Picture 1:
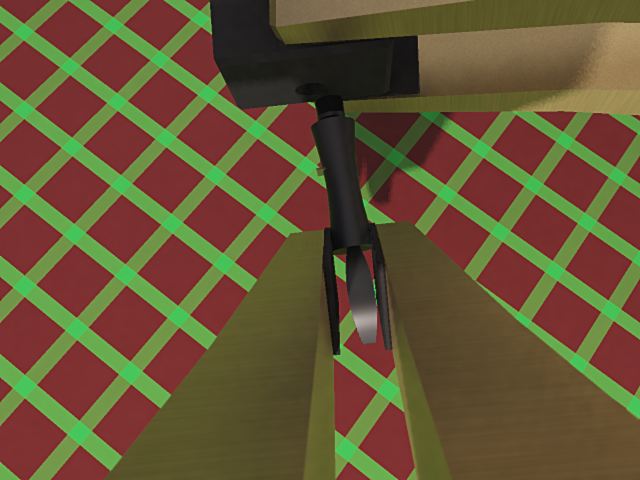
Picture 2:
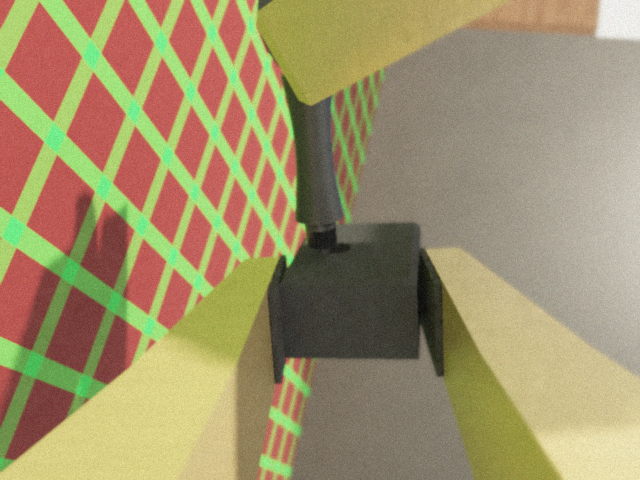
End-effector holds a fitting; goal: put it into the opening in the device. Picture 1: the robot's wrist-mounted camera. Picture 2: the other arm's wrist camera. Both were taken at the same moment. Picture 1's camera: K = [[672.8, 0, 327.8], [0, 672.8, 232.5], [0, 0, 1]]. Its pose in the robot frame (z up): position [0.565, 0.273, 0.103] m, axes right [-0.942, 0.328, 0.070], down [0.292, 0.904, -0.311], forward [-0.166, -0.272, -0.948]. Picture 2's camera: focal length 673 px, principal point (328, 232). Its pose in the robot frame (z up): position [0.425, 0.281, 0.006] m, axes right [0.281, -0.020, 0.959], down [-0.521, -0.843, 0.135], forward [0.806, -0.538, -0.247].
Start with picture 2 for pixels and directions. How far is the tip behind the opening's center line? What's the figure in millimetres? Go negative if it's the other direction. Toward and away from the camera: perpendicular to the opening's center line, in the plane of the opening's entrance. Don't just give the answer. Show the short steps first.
Picture 2: tip at (321, 243), opening at (333, 247)
Picture 1: tip at (328, 100), opening at (311, 89)
Let g be the gap along the axis, d the offset away from picture 2's camera, and s the offset to the right in picture 2
s ≈ -2.3 mm
In picture 2 it looks 1.0 mm out along the axis: 0.94 g + 0.33 d = 1.0
In picture 1 it looks 3.5 mm across the axis (right is positive): -0.98 d - 0.21 s = 3.5
Solving: g = 2.1 mm, d = -3.1 mm
Final answer: -3.1

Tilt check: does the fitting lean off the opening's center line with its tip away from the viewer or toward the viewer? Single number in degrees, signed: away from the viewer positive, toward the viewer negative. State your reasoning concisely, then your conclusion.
If it were straight, the fitting would be seen about 71° from end-on
It's seen about 68° from end-on
Its back end leans 71 - 68 = 3° toward the viewer, so its tip points away from the viewer
Final answer: 3

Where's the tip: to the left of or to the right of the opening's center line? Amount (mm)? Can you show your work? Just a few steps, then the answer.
Tip at (321, 243), opening at (333, 247)
Gap along the axis ≈ 2.1 mm
Pushed straight in, it lands at (322, 253)
Its miss has a component of 11.4 px to the left
Scale that way ≈ 4.92 px/mm
Offset = 11.4 / 4.92 = 2.3 mm
Final answer: Left, 2.3 mm

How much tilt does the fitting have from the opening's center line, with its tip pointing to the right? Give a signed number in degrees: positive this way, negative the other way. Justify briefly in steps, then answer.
Tip at (321, 243)
20 mm back along its center line: (313, 146)
If it were straight, that would be at (314, 144)
The difference has a component of 0.9 px to the left
At about 5.26 px/mm, that's 0.9 / 5.26 = 0.2 mm
Its back end leans asin(0.2 / 20) = 1° that way, so its tip points to the right
Final answer: 1

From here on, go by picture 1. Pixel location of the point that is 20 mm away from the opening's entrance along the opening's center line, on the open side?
(319, 178)

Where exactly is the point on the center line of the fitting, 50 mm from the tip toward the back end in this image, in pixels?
(366, 327)

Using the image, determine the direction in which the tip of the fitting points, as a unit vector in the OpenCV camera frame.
[-0.16, -0.97, 0.19]

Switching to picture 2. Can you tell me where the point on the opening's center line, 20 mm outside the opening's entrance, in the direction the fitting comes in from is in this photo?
(326, 151)

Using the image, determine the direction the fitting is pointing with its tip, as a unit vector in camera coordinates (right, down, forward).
[0.08, 0.93, 0.36]

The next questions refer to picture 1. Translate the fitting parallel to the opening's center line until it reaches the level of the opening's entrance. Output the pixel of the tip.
(327, 91)

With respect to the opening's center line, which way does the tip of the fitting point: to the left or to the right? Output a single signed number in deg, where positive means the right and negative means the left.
-4

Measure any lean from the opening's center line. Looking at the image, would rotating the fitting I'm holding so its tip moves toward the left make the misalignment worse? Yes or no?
Yes
